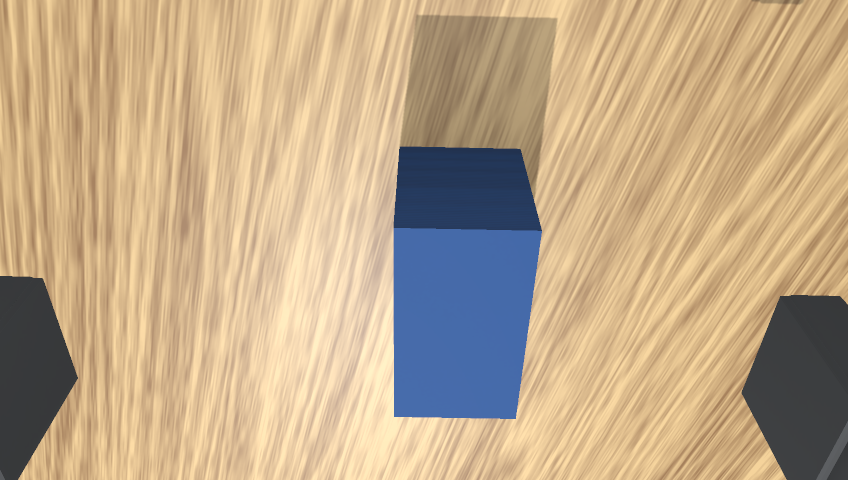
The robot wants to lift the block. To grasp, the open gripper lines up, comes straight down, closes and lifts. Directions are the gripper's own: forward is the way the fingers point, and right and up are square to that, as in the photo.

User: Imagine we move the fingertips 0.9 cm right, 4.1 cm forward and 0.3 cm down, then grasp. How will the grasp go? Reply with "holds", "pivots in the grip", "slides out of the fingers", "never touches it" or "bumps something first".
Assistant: holds

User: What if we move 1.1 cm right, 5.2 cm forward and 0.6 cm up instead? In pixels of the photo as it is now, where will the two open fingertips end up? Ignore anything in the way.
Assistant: [219, 142] and [716, 155]

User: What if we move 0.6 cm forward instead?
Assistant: [78, 305] and [744, 321]
